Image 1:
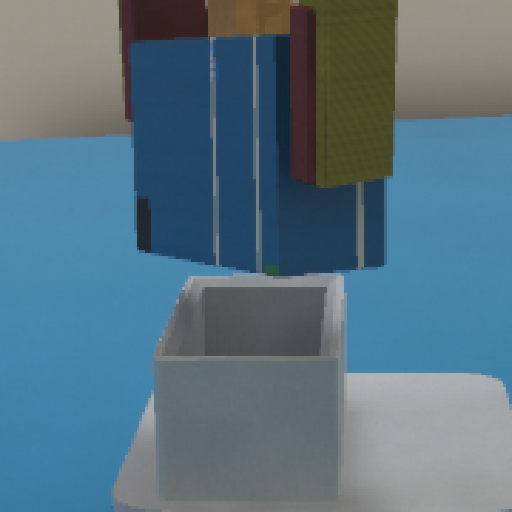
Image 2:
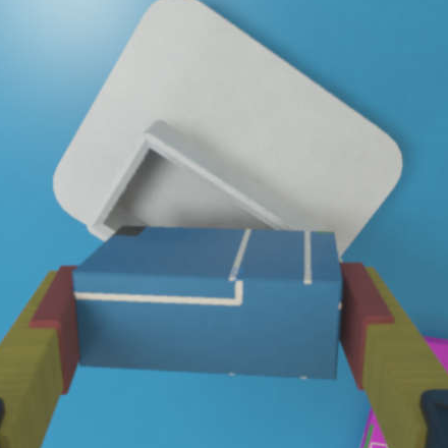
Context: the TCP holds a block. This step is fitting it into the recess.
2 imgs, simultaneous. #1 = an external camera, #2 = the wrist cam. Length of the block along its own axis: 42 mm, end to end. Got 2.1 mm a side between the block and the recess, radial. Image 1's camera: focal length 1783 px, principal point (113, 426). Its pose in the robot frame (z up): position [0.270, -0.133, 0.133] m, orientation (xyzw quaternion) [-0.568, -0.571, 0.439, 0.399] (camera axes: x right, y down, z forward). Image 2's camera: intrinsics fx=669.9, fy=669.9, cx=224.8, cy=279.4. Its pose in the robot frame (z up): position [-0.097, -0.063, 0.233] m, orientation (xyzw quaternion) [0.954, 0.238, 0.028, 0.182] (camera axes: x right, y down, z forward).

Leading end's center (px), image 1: (253, 259)
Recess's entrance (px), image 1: (255, 312)
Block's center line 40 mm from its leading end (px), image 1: (249, 49)
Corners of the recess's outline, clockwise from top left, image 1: (203, 278), (327, 277), (319, 352), (173, 353)
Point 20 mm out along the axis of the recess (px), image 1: (254, 213)
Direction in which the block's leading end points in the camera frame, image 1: [0.04, 0.98, 0.21]
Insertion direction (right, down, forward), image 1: [0.04, 0.95, 0.30]
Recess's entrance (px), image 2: (215, 246)
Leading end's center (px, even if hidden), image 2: (226, 268)
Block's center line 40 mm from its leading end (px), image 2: (206, 322)
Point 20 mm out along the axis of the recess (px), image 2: (211, 270)
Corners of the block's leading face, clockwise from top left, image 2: (124, 227), (332, 233), (328, 308), (128, 300)
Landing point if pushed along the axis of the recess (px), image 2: (227, 254)
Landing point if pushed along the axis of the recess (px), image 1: (254, 317)
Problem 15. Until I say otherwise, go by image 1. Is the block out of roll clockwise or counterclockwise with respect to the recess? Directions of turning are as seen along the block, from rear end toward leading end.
Counterclockwise
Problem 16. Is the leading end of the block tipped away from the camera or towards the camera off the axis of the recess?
Towards
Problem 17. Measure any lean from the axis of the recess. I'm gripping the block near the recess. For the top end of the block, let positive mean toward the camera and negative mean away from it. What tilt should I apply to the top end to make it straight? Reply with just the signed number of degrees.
5
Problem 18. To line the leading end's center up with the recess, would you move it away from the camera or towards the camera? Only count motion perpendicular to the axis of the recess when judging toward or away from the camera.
Away
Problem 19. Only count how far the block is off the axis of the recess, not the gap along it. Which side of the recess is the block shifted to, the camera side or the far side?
The camera side, 4 mm.
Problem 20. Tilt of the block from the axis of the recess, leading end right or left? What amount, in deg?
0°
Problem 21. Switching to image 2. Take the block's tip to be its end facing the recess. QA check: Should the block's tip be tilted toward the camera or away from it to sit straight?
The tip should be tilted 2° toward the camera.
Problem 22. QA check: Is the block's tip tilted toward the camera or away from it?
The tip is tilted 2° away from the camera.
